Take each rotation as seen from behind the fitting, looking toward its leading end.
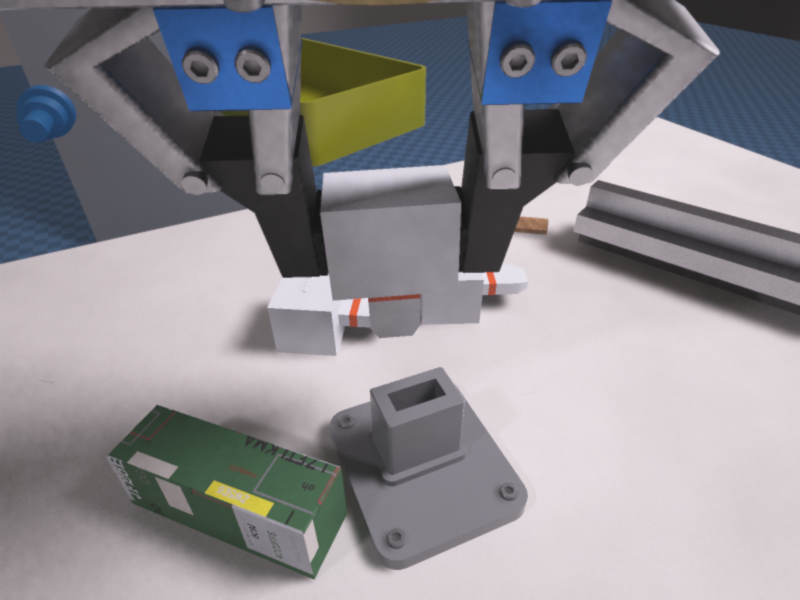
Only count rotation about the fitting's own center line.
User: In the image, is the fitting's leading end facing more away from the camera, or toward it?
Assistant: Away
